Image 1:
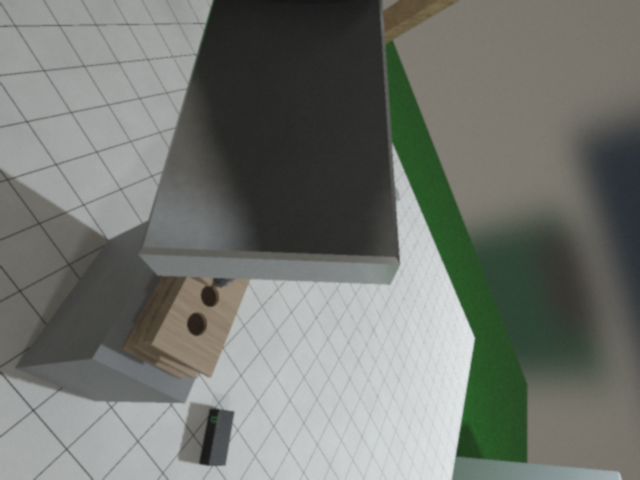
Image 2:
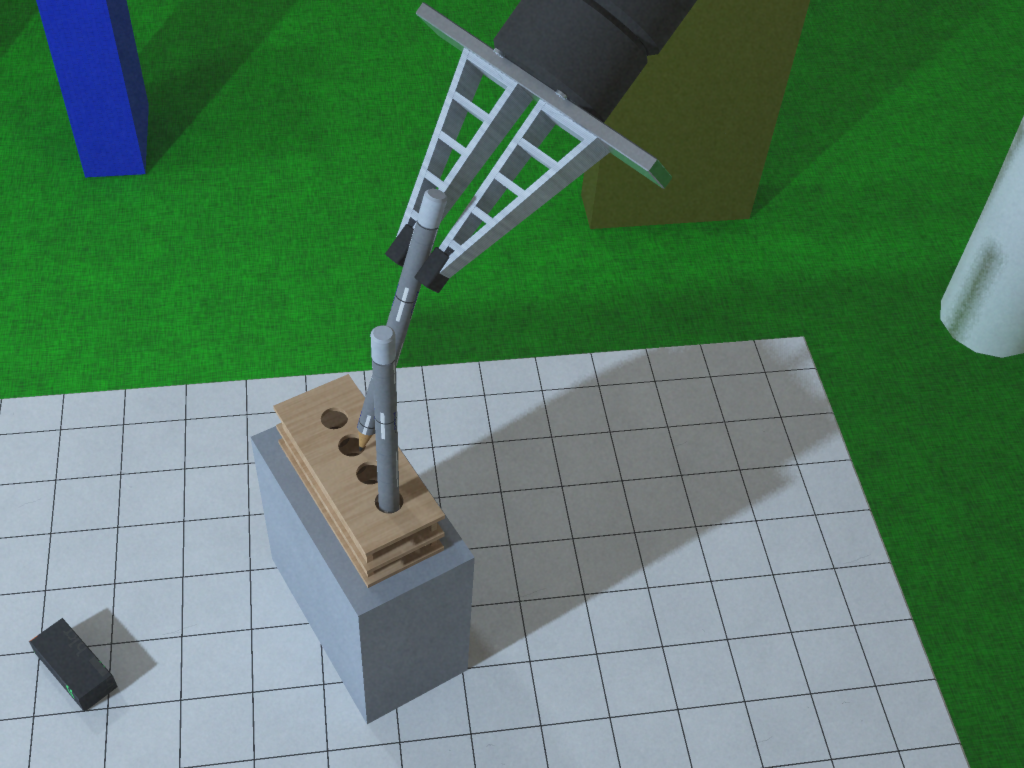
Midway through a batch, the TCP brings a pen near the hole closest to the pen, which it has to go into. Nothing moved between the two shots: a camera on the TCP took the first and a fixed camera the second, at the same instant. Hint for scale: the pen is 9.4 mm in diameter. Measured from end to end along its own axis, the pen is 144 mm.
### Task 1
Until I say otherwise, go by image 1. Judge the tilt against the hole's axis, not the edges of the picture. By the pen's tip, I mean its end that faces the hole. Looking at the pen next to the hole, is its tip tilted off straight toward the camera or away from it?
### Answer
Its tip is tilted off away from the camera.
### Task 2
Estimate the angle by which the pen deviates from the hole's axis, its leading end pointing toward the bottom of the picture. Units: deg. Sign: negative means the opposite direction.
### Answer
10.1
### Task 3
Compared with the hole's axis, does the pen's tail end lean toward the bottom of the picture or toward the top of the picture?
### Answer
up
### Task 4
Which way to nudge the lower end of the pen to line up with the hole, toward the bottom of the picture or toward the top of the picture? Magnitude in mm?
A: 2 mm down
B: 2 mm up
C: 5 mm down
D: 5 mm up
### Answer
C
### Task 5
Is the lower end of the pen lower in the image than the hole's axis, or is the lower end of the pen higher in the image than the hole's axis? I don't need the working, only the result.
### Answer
higher
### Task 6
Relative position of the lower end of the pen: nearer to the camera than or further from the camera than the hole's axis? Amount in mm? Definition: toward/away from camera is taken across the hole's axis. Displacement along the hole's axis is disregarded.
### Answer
further, 2 mm
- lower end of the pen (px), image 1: (211, 287)
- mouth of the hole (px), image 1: (210, 296)
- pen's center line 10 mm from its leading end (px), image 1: (218, 282)
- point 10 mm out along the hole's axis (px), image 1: (221, 293)
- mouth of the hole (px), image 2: (352, 445)
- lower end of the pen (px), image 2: (360, 450)
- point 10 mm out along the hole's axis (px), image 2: (351, 432)
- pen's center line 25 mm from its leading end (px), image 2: (371, 412)
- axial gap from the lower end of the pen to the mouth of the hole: 0 mm
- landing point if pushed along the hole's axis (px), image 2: (360, 451)
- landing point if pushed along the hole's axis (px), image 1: (211, 287)
